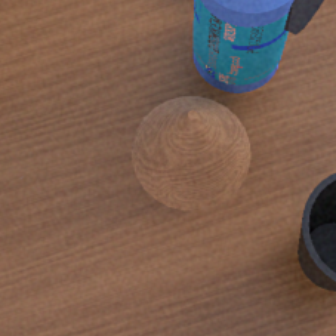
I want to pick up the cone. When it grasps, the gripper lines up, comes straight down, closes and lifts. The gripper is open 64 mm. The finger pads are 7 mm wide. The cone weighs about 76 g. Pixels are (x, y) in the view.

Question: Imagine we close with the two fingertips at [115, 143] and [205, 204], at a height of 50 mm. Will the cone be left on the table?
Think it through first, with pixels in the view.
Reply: Way in: clear.
Between the pads: nothing. They close 15 mm to the side of it.
Answer: Yes.
